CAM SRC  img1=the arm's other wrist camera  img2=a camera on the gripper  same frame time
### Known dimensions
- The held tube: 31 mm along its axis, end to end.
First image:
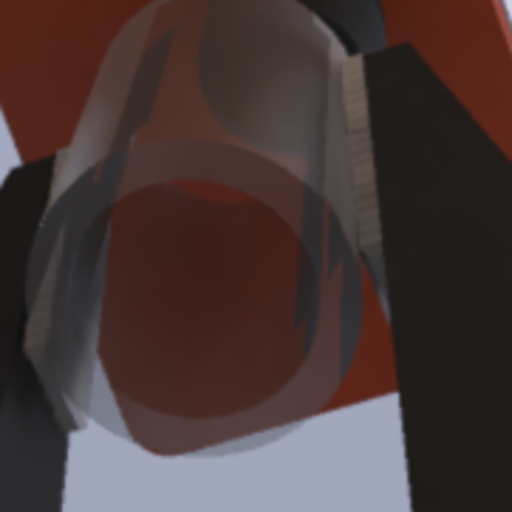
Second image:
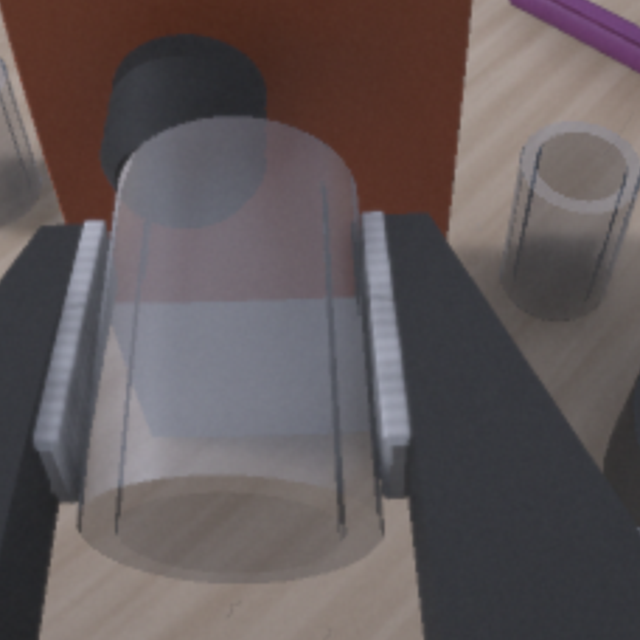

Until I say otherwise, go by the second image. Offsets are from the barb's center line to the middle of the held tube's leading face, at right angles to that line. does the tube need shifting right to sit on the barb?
no

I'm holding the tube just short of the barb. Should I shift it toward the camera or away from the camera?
I should shift it away from the camera.
